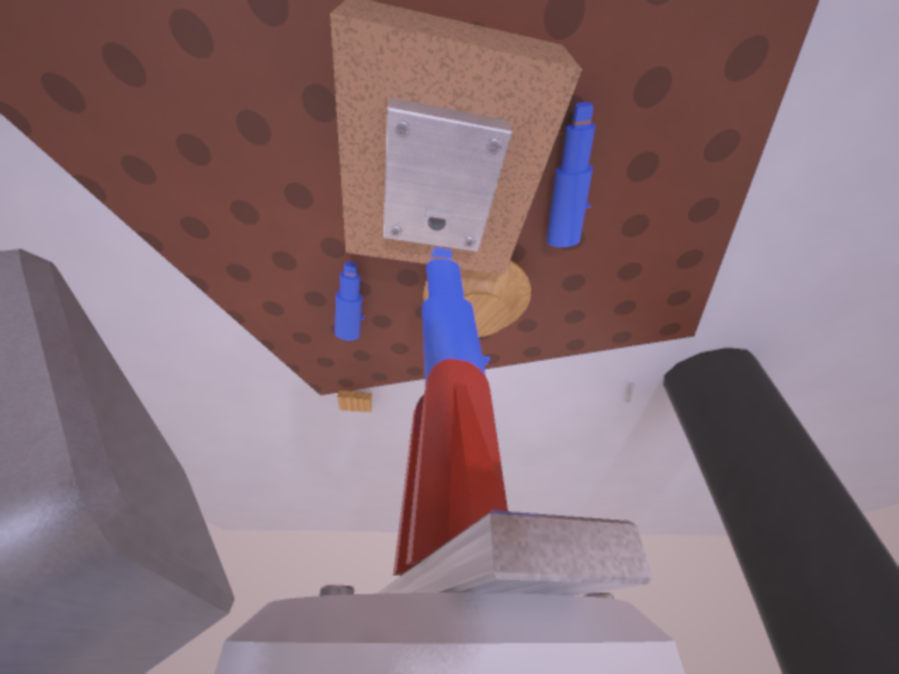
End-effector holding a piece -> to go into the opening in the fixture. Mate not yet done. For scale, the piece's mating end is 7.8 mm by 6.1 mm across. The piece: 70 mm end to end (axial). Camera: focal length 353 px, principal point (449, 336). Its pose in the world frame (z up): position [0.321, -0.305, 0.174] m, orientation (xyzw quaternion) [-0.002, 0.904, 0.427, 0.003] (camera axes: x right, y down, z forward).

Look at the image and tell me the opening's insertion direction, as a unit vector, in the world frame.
[0.00, 0.00, -1.00]

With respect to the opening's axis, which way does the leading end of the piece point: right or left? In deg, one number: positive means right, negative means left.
-6

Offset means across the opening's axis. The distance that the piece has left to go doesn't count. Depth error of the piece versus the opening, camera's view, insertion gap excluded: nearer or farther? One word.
nearer

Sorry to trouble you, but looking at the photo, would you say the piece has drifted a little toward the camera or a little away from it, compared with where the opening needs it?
toward

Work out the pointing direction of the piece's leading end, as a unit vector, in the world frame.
[0.10, -0.06, -0.99]

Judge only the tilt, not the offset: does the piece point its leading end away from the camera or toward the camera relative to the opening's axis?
Toward

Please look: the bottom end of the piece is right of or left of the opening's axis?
Right

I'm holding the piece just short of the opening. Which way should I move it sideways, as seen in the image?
Left.

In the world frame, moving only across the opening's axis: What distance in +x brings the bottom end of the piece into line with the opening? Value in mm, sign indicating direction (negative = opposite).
3

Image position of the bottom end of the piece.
(441, 252)

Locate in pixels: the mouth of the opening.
(436, 222)

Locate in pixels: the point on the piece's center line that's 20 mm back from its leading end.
(445, 290)

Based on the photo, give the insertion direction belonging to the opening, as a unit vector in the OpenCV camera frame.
[0.01, -0.77, 0.64]

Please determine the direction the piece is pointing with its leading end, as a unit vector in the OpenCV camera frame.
[-0.09, -0.81, 0.59]

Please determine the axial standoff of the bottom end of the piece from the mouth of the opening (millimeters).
25

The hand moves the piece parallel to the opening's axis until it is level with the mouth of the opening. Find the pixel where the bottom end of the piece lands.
(442, 216)

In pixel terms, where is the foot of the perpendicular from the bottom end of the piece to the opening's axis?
(434, 258)

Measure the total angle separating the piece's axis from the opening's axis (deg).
7
